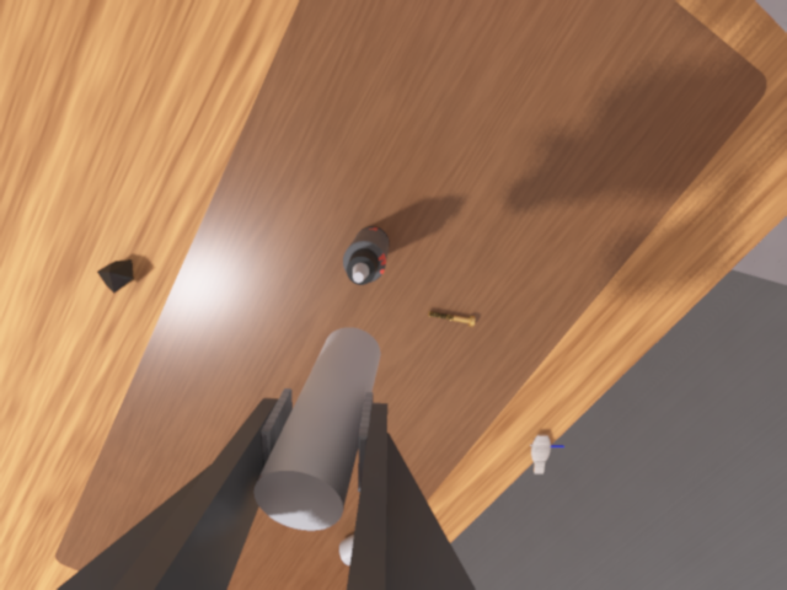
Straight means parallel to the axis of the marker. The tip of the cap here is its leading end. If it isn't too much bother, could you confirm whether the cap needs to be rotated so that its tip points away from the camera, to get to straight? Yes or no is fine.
Yes
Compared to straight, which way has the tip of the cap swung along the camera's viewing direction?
Toward the camera
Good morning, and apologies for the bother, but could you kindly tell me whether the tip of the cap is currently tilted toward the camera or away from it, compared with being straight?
Toward
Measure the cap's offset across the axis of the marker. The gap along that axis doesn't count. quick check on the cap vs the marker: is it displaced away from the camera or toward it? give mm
away from the camera, 10.8 mm
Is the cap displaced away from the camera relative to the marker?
Yes
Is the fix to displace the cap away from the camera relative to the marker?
No
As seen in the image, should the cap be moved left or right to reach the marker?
Left
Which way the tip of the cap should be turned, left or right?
It should be turned to the left.
